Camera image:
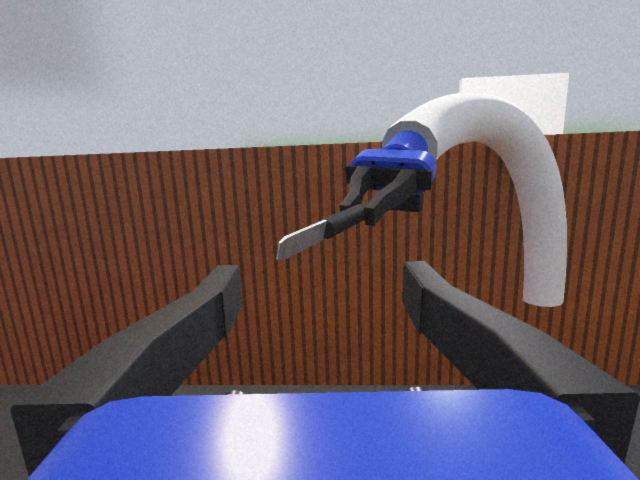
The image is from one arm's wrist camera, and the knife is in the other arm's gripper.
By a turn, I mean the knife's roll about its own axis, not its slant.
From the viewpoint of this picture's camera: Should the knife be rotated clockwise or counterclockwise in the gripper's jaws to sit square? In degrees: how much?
Counterclockwise, 9.9 degrees
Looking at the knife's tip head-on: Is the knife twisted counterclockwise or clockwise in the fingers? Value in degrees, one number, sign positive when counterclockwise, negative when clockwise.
-9.9
